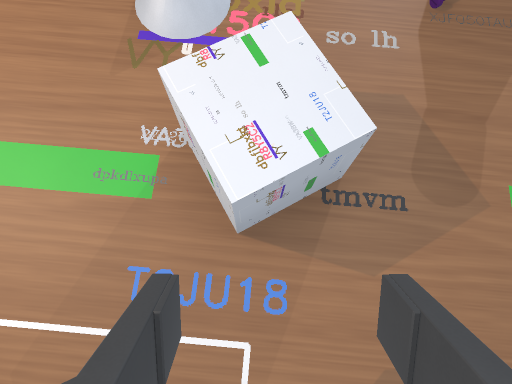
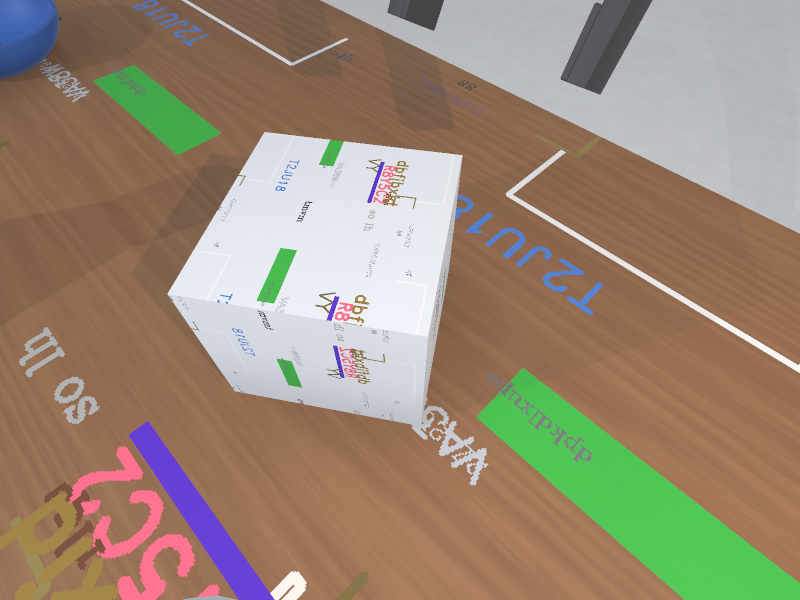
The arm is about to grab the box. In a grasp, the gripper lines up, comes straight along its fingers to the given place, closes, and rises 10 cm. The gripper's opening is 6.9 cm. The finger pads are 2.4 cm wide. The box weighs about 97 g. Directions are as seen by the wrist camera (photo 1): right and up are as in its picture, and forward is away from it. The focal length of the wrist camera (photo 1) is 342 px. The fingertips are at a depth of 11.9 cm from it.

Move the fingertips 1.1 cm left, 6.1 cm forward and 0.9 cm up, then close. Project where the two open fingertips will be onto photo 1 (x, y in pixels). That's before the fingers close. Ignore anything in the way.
(184, 250) and (315, 250)

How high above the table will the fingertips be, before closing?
2.6 cm

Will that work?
No
